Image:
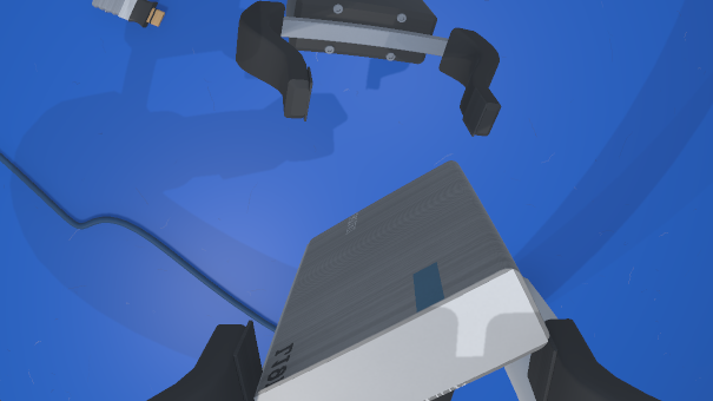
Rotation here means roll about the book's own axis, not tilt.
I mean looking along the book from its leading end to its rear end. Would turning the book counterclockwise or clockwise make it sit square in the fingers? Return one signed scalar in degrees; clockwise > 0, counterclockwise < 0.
-30
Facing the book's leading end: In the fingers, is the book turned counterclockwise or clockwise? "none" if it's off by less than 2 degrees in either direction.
Clockwise
